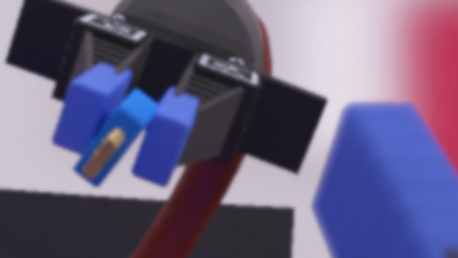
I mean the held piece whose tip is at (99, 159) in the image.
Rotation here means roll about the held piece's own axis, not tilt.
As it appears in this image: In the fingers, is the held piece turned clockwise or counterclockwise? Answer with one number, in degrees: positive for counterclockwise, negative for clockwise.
-17
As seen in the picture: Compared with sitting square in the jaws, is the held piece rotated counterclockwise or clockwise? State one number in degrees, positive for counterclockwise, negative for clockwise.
-17
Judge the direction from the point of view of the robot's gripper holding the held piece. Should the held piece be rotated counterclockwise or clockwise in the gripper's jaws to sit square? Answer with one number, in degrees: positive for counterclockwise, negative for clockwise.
-17
